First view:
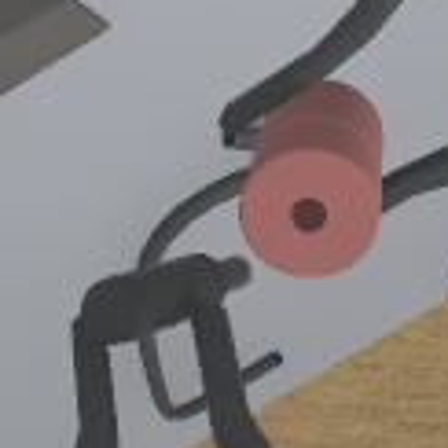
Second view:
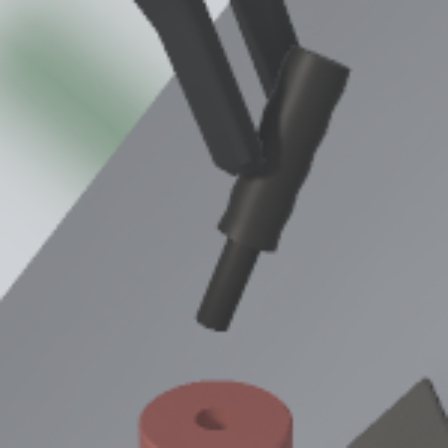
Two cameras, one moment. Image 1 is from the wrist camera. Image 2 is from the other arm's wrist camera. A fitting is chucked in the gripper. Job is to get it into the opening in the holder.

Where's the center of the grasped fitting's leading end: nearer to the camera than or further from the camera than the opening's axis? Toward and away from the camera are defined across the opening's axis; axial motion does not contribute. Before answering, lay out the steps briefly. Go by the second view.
The second view: leading end at [211, 324], opening at [215, 418]
The first view: leading end at [237, 271], opening at [308, 215]
Let g be the gap along the axis, d the offset away from the second view's camera, and s the offset to the right in the second view
s ≈ -0.3 mm
In the second view it looks 11.8 mm out along the axis: 0.84 g + 0.55 d = 11.8
In the first view it looks -7.9 mm across the axis (right is positive): -0.8 d - 0.6 s = -7.9
Solving: g = 7.4 mm, d = 10.1 mm
So: further
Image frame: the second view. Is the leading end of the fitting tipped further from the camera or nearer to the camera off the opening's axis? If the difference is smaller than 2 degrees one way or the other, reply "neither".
nearer
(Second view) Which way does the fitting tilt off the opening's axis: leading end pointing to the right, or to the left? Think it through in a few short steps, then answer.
Leading end at [211, 324]
30 mm back along its center line: [308, 89]
If it were straight, that would be at [206, 79]
The difference has a component of 103.4 px to the right
At about 9.01 px/mm, that's 103.4 / 9.01 = 11.5 mm
Its back end leans asin(11.5 / 30) = 23° that way, so its leading end points to the left
So: left
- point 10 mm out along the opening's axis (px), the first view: [303, 245]
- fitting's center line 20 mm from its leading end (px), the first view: [167, 294]
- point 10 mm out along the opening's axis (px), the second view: [213, 346]
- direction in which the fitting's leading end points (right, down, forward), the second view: [-0.35, 0.84, 0.41]
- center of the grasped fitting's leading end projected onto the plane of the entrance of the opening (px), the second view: [212, 375]
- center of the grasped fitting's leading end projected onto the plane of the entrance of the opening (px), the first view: [243, 248]
